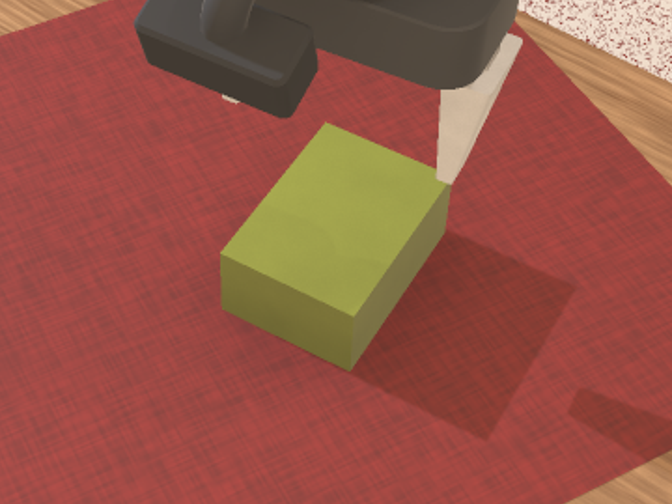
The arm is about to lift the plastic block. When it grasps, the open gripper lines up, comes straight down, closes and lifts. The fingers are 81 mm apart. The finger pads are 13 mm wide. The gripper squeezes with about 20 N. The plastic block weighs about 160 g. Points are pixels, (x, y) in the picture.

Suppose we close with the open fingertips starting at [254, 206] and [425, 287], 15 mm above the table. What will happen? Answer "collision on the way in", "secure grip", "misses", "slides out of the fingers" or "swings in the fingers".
secure grip
